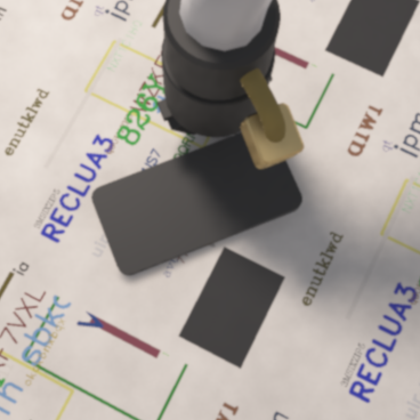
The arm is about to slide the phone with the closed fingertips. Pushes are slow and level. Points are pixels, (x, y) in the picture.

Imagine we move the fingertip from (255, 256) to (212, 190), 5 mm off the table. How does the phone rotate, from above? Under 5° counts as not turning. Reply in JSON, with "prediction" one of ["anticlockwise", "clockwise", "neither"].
{"prediction": "anticlockwise"}
